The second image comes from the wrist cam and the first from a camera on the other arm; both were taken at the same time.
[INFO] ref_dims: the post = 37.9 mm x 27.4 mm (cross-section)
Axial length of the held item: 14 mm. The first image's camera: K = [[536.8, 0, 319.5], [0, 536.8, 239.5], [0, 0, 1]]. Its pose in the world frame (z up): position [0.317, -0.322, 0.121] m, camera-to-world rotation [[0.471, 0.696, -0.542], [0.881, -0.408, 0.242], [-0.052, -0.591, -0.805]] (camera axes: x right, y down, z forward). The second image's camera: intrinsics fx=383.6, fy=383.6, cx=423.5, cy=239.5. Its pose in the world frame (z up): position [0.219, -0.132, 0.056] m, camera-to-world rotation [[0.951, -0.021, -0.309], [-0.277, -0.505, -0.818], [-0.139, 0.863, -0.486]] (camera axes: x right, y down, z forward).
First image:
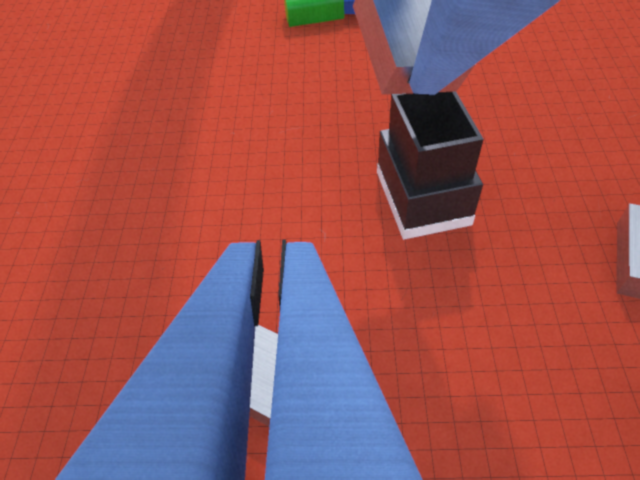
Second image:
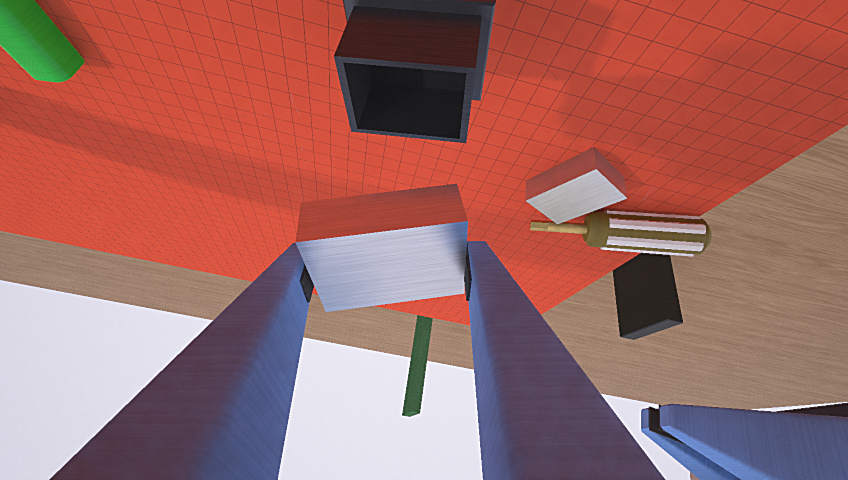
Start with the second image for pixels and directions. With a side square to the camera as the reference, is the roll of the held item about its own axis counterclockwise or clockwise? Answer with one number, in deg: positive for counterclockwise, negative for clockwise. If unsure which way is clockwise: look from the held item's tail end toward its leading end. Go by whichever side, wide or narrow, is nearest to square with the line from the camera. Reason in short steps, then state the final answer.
Across its leading end, its midline runs from [315, 240] to [455, 223]
Square to the camera, that would run from [314, 237] to [455, 226]
So it's rolled about 3° counterclockwise
Final answer: 3
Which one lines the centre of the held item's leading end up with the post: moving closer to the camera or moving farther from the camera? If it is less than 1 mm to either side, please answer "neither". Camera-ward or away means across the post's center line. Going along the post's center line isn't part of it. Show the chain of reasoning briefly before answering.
The second image: leading end at [386, 231], post at [406, 103]
The first image: leading end at [403, 48], post at [435, 115]
Let g be the gap along the axis, d the offset away from the second image's camera, and s the offset to the right in the second image
s ≈ 2.6 mm
In the second image it looks 35.2 mm out along the axis: 0.67 g + 0.74 d - 0.01 s = 35.2
In the first image it looks 22.4 mm out along the axis: 0.76 g - 0.15 d - 0.63 s = 22.4
Solving: g = 34.8 mm, d = 16.1 mm
Final answer: closer
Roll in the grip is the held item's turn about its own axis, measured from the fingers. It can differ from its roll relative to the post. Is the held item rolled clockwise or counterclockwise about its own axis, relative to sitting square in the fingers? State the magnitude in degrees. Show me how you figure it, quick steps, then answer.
Across its leading end, its midline runs from [315, 240] to [455, 223]
Square in the fingers, that would run from [315, 238] to [455, 225]
So it's rolled about 2° counterclockwise
Final answer: counterclockwise, 2°
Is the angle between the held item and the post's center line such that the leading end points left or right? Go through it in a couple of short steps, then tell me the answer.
Leading end at [386, 231]
10 mm back along its center line: [388, 258]
If it were straight, that would be at [379, 262]
The difference has a component of 7.6 px right
At about 3.68 px/mm, that's 7.6 / 3.68 = 2.1 mm
Its tail end leans asin(2.1 / 10) = 12° that way, so its leading end points left
Final answer: left
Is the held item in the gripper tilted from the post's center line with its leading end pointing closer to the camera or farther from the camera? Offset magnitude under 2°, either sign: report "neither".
farther
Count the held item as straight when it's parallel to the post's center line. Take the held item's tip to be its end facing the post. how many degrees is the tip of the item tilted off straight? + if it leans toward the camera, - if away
-17°
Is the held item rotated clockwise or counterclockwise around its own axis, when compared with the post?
counterclockwise
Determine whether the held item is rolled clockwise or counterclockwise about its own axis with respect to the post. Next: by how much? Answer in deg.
counterclockwise, 2°
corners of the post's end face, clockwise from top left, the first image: [391, 93], [450, 82], [483, 139], [418, 151]
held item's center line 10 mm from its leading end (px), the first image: [414, 28]
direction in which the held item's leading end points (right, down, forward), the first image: [-0.23, 0.40, 0.89]
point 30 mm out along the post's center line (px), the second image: [387, 184]
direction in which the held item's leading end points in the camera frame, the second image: [-0.13, -0.73, 0.67]
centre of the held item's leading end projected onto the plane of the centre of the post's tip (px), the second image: [406, 142]
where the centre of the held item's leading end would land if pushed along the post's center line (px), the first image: [397, 120]
